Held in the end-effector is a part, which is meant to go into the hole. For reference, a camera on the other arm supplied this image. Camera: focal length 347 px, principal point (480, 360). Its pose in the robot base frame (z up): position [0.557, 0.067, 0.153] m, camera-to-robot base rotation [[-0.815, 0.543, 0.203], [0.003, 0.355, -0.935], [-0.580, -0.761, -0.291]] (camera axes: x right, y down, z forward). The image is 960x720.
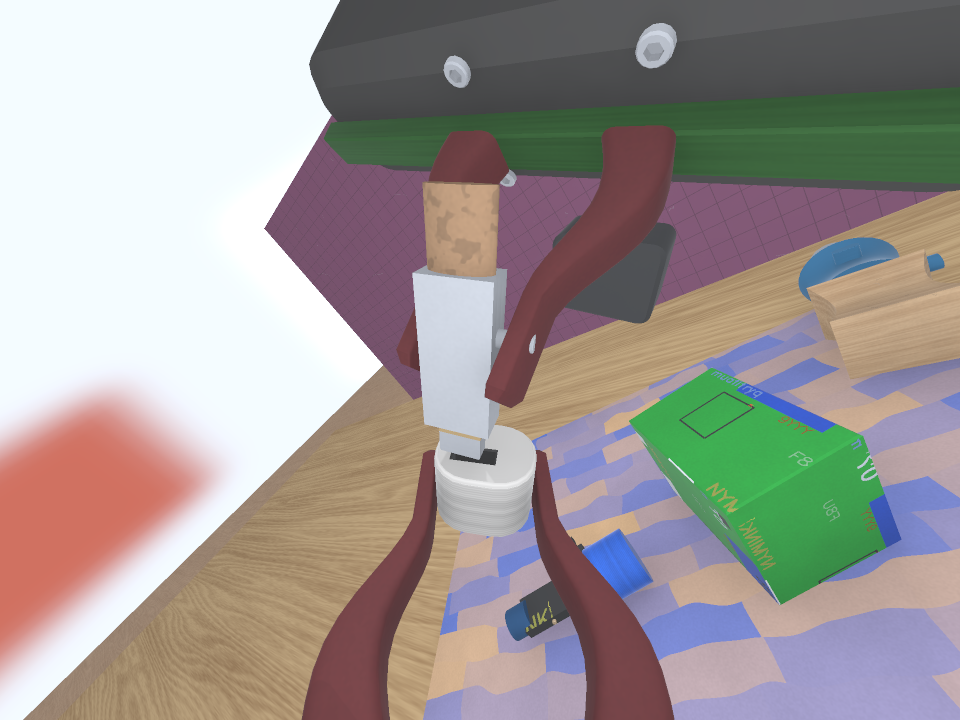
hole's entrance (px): (474, 454)
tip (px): (462, 449)
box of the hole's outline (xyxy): [451, 445, 496, 463]
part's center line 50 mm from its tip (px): (460, 189)
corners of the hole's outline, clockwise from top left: (455, 445), (496, 451), (493, 463), (451, 458)
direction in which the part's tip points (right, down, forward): [-0.02, 0.87, 0.50]
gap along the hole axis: 1.4 mm
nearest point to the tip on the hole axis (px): (474, 449)
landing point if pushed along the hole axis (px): (462, 454)
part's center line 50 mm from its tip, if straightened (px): (460, 189)

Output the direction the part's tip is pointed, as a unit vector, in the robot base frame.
[0.59, -0.16, -0.79]

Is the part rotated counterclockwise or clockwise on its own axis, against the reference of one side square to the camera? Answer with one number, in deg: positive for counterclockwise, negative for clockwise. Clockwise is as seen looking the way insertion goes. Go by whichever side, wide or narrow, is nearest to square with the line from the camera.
-21.4

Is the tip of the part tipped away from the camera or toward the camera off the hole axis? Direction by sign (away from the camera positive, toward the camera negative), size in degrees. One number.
0.0

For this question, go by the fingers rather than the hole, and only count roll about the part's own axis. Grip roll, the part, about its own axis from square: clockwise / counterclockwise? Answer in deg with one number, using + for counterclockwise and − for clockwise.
+15.1

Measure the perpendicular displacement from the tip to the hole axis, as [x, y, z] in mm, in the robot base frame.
[-2.0, 0.1, -1.5]

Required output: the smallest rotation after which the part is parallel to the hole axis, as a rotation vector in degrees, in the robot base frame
[0, 0, 0]

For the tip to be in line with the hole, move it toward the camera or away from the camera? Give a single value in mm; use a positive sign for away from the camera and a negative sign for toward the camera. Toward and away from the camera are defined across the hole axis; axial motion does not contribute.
-0.2

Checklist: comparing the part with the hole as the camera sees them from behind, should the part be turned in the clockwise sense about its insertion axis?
No

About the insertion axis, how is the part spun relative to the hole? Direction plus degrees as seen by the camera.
CW 9.3°

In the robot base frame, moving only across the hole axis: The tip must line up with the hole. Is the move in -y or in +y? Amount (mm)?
+y, 0.1 mm
